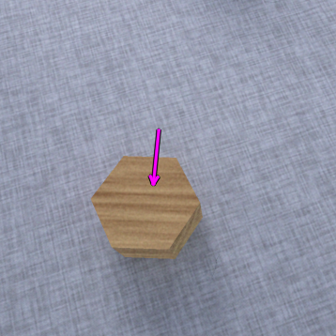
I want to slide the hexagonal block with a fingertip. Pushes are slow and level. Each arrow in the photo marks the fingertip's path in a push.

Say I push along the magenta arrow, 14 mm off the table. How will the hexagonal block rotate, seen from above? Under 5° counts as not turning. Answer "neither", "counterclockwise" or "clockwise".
neither
